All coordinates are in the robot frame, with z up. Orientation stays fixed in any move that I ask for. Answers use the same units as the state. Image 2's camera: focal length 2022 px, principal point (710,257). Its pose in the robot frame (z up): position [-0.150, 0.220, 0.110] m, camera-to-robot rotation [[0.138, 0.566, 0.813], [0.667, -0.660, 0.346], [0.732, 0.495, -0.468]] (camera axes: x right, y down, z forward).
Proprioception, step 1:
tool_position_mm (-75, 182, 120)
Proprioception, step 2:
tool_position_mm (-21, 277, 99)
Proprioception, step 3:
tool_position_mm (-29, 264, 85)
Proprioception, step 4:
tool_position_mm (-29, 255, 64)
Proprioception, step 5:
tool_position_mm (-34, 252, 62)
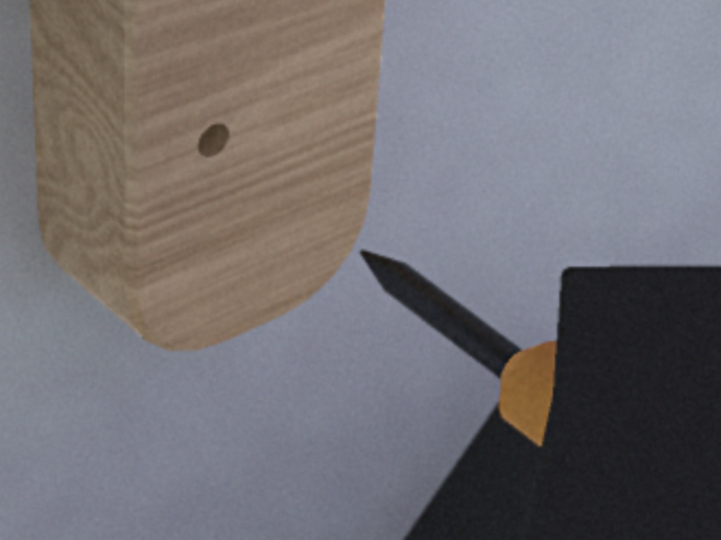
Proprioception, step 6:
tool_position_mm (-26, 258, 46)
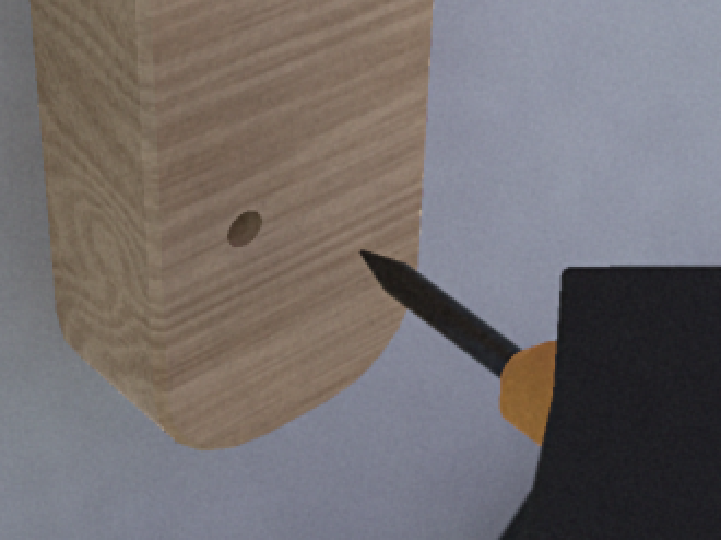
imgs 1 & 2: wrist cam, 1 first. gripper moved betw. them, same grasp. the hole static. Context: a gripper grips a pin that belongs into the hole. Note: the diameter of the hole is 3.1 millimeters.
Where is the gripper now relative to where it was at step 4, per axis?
(3, 3, -18)

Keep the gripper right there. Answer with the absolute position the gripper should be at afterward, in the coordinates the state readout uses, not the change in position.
(-26, 258, 46)
